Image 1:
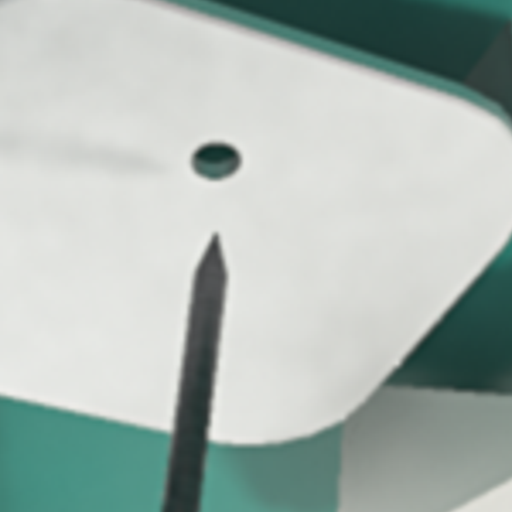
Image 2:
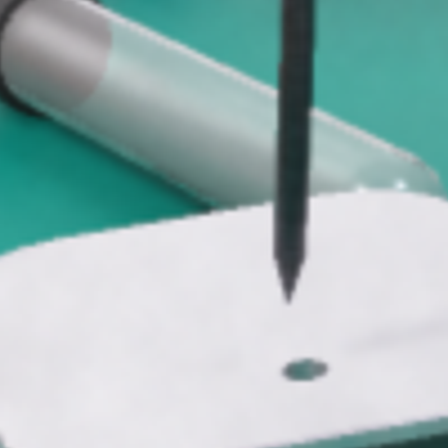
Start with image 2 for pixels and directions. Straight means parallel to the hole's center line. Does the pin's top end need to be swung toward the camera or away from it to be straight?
The top end needs to be swung toward the camera.
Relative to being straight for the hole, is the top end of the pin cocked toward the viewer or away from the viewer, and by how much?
Away from the viewer, 3°
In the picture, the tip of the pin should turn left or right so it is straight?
right
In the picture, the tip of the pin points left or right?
left
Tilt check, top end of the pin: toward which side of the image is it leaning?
Right
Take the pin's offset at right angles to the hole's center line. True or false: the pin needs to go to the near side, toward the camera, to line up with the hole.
True
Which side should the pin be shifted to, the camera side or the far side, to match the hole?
The camera side, 1.9 mm.
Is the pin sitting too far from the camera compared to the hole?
Yes
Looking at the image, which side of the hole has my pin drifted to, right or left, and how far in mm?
Left, 1.3 mm
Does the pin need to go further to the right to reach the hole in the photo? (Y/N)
Y
